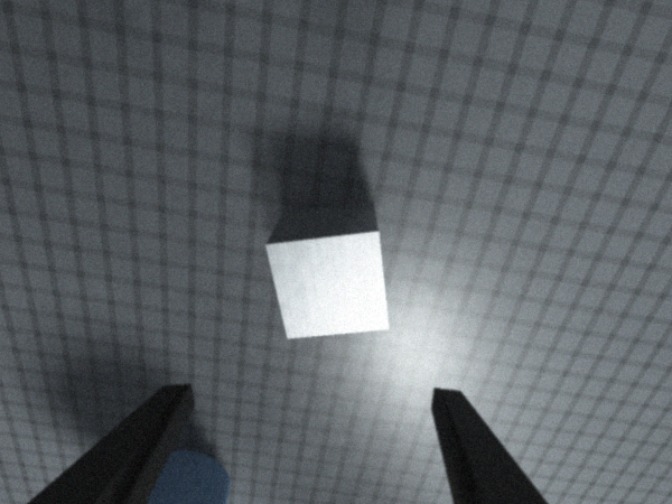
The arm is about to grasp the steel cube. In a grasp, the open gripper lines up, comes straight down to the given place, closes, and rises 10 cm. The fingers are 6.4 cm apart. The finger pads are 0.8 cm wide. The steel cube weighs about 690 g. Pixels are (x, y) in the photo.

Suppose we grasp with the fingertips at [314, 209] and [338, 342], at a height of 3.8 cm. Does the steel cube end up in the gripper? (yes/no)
yes
